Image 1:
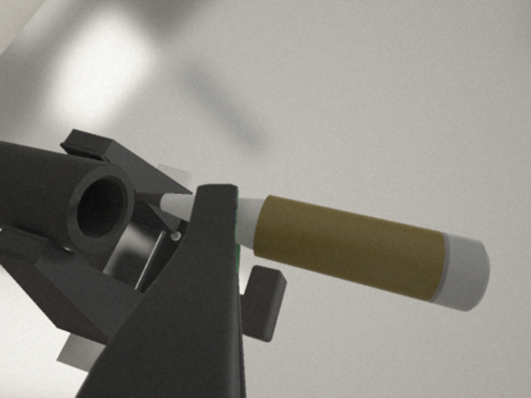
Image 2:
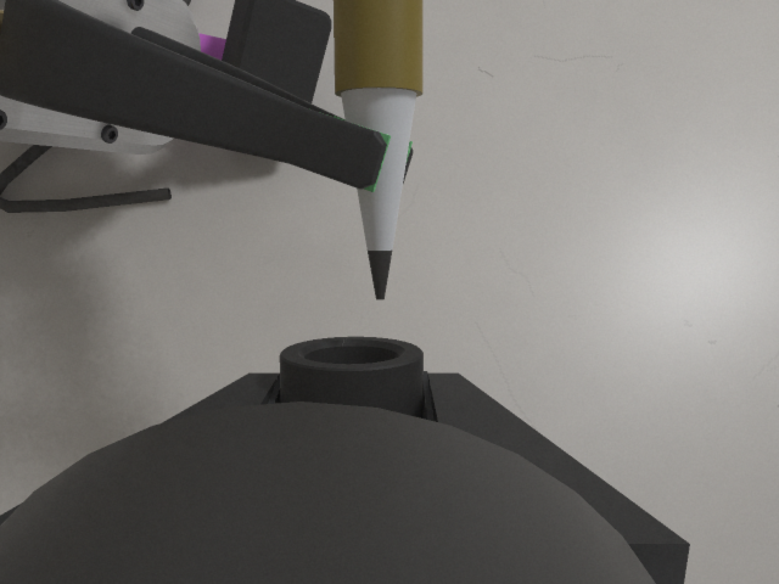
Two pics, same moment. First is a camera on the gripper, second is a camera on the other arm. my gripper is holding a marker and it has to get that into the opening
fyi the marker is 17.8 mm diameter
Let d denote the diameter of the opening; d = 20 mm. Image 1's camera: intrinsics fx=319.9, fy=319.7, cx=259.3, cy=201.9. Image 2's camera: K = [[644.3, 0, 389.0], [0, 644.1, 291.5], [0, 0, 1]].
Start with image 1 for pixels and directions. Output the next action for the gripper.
Move the marker 7 mm toward the bottom of the picture and 1 mm further from the camera. Then push it straight in.

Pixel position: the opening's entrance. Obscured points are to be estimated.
(105, 209)

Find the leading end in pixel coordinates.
(135, 194)

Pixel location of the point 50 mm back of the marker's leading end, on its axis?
(290, 232)

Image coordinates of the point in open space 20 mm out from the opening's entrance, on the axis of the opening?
(158, 222)

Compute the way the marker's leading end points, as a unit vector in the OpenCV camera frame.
[-0.95, -0.21, 0.24]

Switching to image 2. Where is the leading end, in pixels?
(380, 299)

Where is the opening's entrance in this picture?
(351, 350)

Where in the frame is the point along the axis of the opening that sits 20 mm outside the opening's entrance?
(351, 255)

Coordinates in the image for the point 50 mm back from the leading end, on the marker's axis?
(378, 53)

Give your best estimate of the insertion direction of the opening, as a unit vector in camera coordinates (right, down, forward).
[0.00, 0.99, 0.14]

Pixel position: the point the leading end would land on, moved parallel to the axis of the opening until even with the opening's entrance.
(380, 347)

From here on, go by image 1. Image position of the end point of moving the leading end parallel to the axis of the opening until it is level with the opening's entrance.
(108, 188)
